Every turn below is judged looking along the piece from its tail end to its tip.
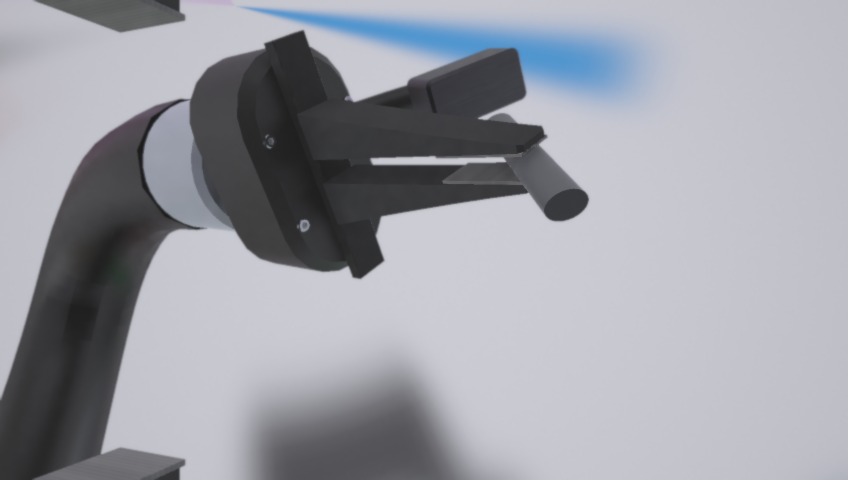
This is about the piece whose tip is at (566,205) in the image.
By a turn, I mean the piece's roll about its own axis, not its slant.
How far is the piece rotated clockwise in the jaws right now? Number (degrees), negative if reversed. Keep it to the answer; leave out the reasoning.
6
